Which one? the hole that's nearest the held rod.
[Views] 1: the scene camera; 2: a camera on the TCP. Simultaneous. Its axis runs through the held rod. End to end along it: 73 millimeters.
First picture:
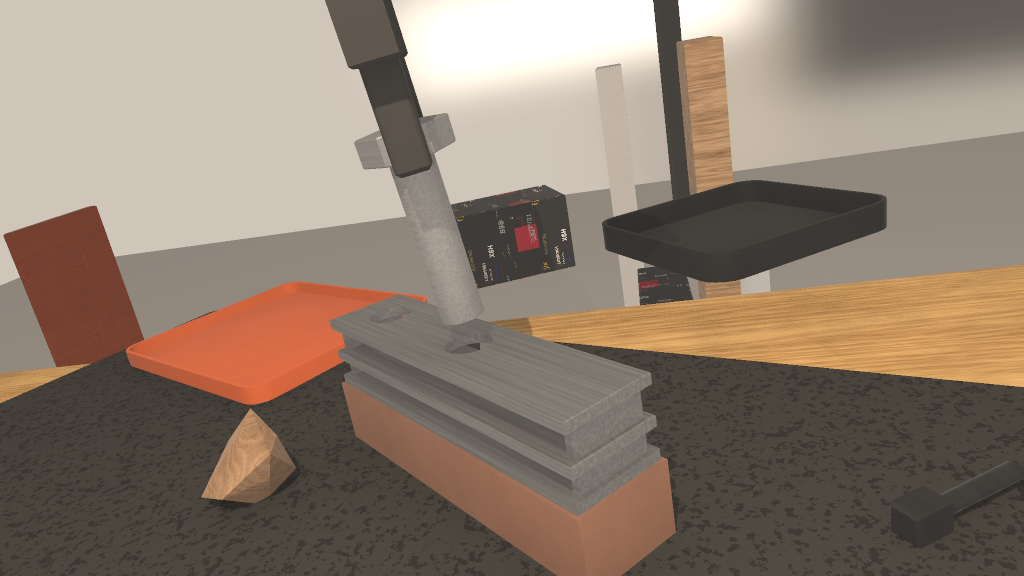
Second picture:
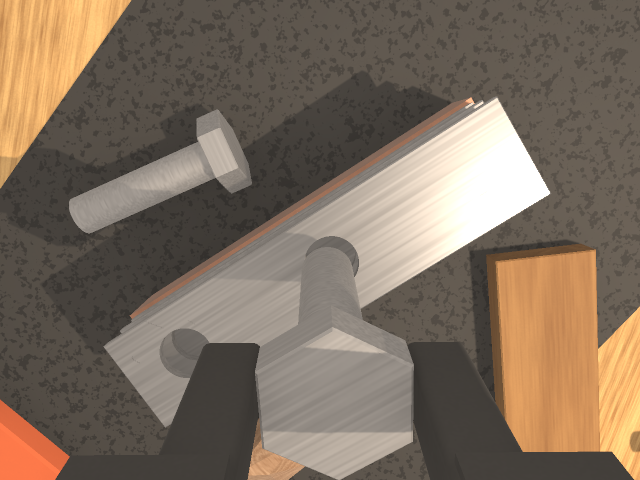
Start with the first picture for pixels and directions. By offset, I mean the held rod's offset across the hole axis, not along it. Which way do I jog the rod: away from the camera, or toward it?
toward
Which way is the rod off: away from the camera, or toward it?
away
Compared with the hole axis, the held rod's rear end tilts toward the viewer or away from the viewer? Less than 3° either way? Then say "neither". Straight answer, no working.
neither
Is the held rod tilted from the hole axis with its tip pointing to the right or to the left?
Right
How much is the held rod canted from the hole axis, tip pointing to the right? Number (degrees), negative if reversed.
6
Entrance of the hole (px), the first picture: [468, 343]
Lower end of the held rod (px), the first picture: [463, 315]
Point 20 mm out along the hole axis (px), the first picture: [458, 294]
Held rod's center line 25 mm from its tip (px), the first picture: [443, 254]
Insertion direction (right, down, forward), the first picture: [0.17, 0.94, 0.31]
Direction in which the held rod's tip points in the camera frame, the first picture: [0.27, 0.90, 0.33]
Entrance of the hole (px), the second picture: [331, 263]
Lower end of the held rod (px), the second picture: [327, 271]
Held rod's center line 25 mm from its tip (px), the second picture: [329, 303]
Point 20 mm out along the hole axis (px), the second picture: [332, 278]
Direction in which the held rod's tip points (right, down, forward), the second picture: [-0.01, -0.30, 0.95]
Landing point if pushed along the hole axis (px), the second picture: [326, 263]
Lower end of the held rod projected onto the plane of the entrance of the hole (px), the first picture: [468, 341]
